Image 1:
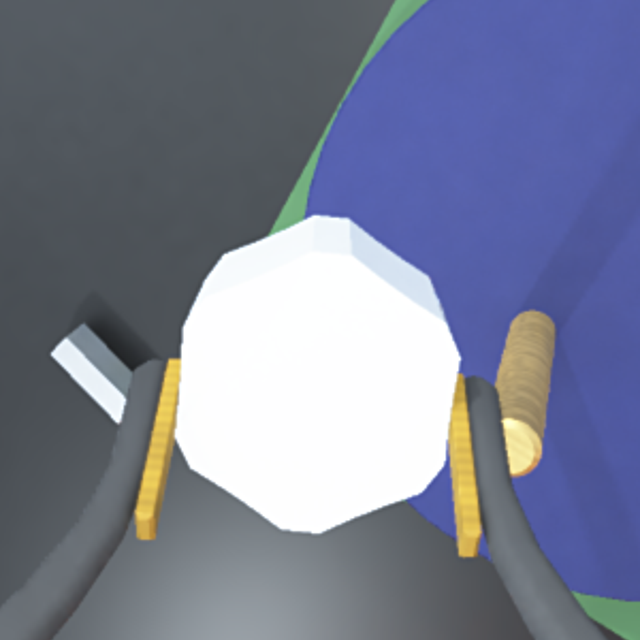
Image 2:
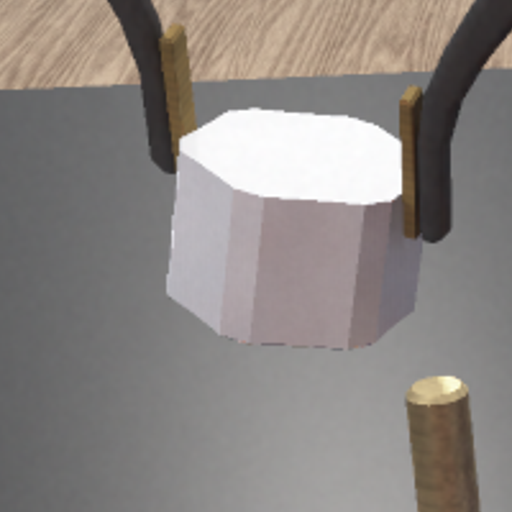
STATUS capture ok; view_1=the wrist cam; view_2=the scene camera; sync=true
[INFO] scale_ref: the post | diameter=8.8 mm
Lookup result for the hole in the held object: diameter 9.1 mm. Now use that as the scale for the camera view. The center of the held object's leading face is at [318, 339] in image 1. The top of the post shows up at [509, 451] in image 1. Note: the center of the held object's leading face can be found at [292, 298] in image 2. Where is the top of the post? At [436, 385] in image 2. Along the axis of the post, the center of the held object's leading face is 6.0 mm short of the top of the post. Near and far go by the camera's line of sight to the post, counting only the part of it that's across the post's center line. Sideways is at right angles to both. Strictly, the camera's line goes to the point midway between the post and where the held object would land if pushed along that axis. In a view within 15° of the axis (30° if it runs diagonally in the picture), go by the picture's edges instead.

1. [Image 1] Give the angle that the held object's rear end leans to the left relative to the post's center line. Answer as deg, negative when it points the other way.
-12

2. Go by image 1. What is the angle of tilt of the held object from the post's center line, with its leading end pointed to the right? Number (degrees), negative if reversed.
-12

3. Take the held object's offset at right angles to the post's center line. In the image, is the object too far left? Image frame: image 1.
Yes

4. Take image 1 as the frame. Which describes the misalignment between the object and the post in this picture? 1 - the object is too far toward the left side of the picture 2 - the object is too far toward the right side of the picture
1

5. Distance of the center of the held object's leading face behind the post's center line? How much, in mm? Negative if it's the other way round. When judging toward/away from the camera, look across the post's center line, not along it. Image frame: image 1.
-5.2
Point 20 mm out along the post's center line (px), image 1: [498, 511]
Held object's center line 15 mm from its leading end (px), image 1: [316, 375]
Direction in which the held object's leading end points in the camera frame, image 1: [0.03, -0.25, 0.97]
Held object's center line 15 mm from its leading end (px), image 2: [302, 205]
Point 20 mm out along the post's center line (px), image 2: [422, 253]
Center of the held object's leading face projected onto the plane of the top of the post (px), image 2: [296, 335]
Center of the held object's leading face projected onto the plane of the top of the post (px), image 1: [327, 328]

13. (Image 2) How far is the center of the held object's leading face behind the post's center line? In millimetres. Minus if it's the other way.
25.0

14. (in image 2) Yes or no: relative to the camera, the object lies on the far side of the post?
Yes

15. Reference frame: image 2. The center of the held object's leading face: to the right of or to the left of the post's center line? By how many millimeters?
18.6 mm left

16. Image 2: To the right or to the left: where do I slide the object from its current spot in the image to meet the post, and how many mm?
To the right, 18.6 mm
